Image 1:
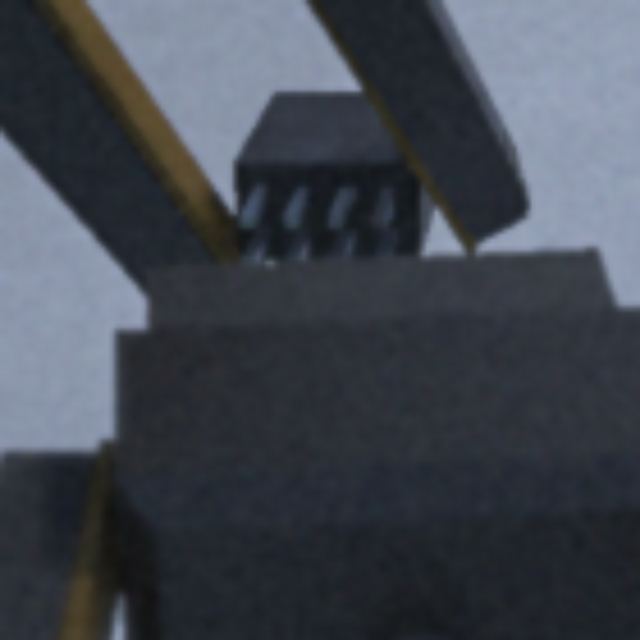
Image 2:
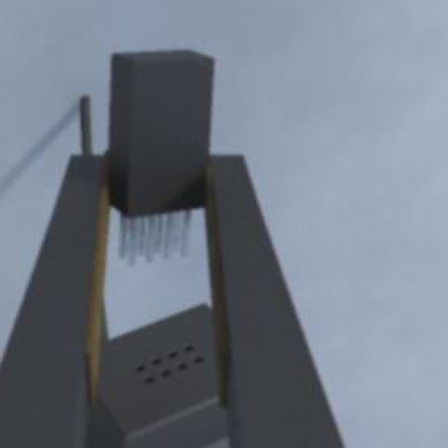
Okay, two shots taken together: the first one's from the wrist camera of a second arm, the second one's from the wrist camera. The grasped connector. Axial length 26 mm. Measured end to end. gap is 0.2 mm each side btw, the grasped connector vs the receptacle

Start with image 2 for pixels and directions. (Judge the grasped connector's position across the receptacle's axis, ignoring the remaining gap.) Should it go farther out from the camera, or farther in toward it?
Farther out from the camera, 0.9 mm.
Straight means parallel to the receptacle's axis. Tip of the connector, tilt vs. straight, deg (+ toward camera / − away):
14°
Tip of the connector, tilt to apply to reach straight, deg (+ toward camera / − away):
-14°
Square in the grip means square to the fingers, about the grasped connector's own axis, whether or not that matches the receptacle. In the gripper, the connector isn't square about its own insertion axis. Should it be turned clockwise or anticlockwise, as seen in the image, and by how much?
clockwise, 28°
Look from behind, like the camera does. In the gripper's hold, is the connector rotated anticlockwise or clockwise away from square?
It's rotated anticlockwise by 28 degrees.
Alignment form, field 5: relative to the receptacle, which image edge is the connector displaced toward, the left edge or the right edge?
Left edge
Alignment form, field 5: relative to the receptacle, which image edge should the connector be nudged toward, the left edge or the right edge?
Right edge
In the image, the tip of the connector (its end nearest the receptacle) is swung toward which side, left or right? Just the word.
left
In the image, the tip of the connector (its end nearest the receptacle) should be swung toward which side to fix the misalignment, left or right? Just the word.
right
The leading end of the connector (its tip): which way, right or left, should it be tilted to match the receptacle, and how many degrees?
Right, 4°
